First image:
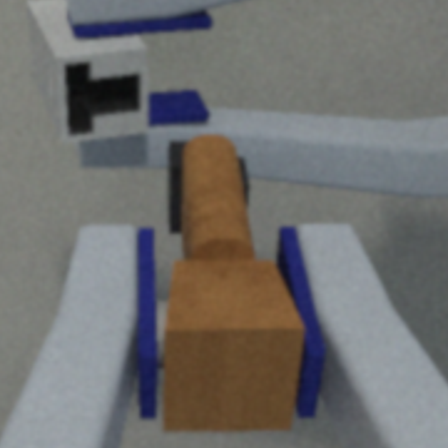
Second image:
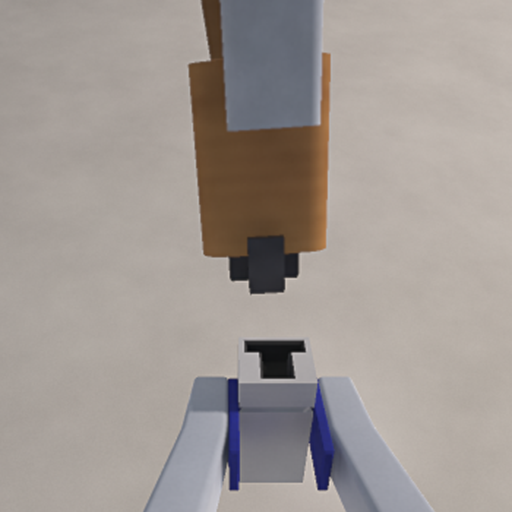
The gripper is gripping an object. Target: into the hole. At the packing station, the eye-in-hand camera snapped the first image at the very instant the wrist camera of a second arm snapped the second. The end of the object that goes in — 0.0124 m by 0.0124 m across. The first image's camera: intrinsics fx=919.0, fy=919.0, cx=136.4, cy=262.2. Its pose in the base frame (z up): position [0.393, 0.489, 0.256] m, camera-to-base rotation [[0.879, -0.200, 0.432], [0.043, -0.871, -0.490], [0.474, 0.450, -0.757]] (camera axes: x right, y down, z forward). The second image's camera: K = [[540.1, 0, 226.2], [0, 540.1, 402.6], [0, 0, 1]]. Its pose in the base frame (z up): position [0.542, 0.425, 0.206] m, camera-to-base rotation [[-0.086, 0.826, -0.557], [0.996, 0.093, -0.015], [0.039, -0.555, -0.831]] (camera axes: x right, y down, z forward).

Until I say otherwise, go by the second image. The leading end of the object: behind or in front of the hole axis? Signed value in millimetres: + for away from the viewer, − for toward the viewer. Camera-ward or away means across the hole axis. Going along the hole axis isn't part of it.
-11.6

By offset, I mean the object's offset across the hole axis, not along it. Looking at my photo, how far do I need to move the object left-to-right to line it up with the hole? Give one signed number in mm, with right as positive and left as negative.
+3.1 mm

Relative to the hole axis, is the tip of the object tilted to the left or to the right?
Right

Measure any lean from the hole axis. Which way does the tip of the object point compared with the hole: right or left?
Right

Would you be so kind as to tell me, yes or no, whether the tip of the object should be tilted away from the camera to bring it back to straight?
Yes

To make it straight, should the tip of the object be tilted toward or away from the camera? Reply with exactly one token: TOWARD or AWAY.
AWAY
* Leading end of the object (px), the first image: (205, 172)
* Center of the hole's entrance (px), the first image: (103, 96)
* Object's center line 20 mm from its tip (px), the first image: (214, 242)
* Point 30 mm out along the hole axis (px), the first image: (147, 170)
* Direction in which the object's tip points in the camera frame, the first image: [0.00, -0.60, 0.80]
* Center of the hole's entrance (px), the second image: (276, 358)
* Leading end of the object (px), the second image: (265, 283)
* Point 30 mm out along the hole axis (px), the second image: (286, 230)
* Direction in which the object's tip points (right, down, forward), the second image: [0.06, 0.88, 0.47]
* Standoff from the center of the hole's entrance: 25.5 mm
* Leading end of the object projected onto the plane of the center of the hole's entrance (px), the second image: (259, 392)
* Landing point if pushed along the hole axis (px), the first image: (163, 110)

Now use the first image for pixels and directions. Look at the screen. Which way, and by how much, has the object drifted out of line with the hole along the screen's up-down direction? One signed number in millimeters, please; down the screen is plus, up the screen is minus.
+4.1 mm

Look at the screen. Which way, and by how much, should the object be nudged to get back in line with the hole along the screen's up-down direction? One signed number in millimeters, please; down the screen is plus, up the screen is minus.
-4.1 mm
